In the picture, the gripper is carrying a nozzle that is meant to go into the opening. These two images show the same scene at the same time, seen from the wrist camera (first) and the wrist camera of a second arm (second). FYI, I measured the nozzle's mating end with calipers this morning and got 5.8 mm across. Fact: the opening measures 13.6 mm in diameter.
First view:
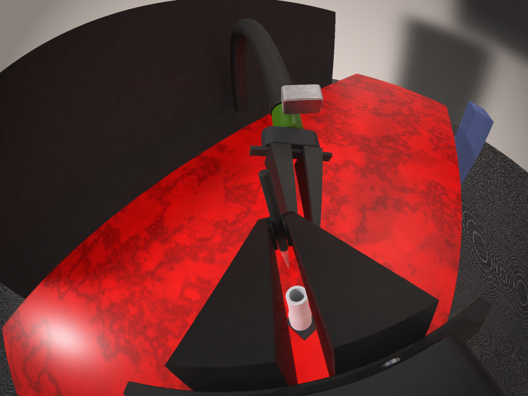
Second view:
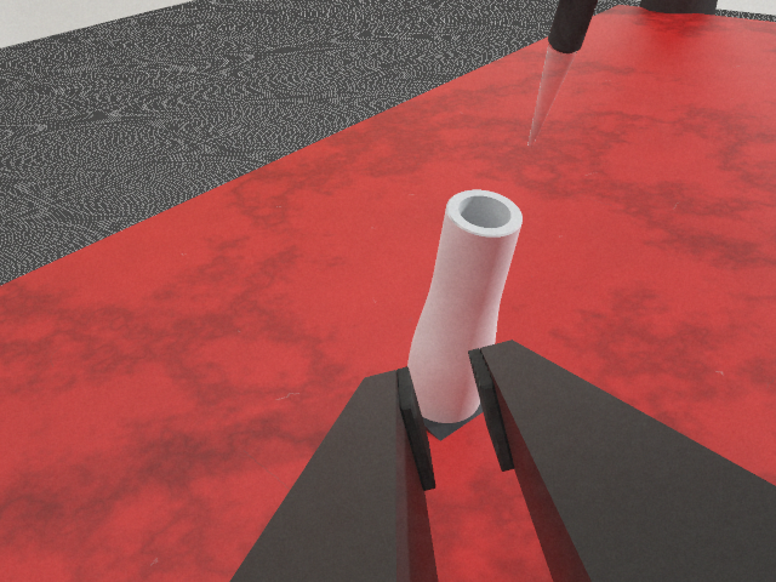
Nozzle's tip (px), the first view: (288, 267)
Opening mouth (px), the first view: (296, 294)
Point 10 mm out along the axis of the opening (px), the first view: (295, 289)
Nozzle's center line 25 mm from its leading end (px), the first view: (283, 247)
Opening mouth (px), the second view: (484, 211)
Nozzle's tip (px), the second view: (530, 145)
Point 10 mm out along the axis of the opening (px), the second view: (492, 179)
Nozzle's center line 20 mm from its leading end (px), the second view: (557, 62)
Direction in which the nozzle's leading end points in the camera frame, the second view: [-0.14, 0.68, 0.72]
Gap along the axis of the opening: 27.5 mm
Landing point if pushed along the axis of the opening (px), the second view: (504, 242)
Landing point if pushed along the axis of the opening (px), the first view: (291, 283)
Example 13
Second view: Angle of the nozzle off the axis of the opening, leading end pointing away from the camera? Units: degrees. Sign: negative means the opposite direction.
3
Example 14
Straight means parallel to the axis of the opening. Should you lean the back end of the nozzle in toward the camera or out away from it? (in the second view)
away
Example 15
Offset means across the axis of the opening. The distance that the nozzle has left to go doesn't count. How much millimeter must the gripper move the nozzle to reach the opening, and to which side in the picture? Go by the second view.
6.6 mm to the left
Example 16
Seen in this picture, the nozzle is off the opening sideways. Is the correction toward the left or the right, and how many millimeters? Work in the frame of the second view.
Toward the left, 6.6 mm
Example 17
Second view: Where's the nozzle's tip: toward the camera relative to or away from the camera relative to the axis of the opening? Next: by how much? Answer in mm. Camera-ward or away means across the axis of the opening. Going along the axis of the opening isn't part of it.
10.8 mm toward
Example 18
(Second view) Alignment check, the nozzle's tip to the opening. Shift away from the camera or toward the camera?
Away
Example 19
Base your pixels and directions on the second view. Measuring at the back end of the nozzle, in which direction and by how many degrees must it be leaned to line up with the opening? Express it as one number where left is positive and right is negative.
+3°
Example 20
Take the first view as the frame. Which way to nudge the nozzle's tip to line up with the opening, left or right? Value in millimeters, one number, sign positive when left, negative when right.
-2.6
